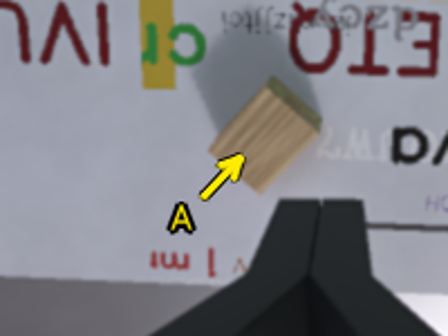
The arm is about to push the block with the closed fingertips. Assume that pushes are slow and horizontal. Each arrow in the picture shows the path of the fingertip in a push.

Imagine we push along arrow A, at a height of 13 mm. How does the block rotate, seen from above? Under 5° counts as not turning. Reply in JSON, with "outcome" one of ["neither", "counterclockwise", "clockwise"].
{"outcome": "neither"}
